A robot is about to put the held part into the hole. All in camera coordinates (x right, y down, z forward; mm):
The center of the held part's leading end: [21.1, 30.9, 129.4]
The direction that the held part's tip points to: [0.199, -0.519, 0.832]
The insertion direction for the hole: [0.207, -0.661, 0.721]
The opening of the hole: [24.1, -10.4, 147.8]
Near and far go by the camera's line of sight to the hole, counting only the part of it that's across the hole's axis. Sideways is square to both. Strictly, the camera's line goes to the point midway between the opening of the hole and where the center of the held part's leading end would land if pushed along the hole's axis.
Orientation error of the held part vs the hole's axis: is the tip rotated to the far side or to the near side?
Far side

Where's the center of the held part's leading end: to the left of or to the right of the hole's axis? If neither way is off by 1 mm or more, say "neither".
Right

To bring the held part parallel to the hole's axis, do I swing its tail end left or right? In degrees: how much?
Left, 1°

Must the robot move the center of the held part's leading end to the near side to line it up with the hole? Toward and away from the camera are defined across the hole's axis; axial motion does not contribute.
Yes
